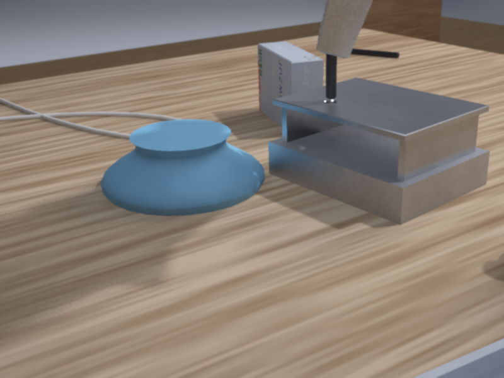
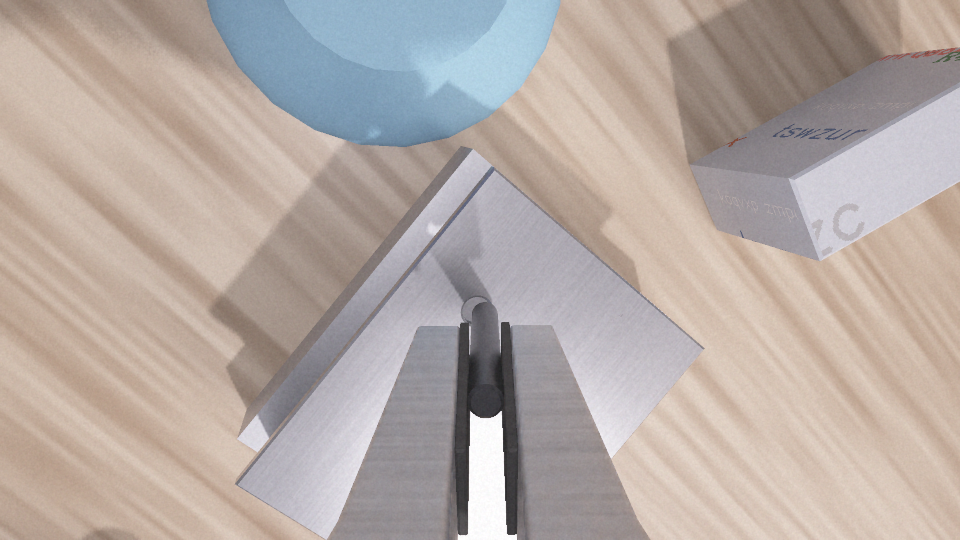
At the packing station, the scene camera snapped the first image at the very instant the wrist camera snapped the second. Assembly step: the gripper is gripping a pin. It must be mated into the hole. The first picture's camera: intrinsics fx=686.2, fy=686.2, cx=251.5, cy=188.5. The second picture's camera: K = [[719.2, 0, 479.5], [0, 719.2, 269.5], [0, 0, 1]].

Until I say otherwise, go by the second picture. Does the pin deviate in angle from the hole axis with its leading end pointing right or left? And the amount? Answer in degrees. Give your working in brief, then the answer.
Leading end at [484, 313]
30 mm back along its center line: [485, 376]
If it were straight, that would be at [528, 373]
The difference has a component of 41.7 px left
At about 7.42 px/mm, that's 41.7 / 7.42 = 5.6 mm
Its back end leans asin(5.6 / 30) = 11° that way, so its leading end points right
Final answer: Right, 11°

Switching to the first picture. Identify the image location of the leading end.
[331, 97]

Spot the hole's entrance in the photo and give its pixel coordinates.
[330, 101]

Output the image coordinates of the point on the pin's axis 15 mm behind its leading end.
[331, 63]

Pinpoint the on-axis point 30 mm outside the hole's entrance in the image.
[331, 28]

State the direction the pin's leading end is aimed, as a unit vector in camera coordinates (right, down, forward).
[0.05, 0.83, 0.55]

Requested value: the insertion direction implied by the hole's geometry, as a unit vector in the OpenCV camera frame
[0.03, 0.92, 0.38]

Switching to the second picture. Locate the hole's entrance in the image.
[477, 311]

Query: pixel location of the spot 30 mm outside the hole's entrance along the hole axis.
[517, 370]

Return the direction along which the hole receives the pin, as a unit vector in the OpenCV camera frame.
[-0.18, -0.21, 0.96]

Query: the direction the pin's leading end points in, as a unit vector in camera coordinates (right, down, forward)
[0.00, -0.22, 0.98]

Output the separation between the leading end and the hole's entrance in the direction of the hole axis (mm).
1.6 mm

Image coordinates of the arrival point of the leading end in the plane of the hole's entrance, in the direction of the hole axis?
[483, 311]

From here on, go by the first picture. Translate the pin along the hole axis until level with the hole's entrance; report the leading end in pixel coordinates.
[330, 101]
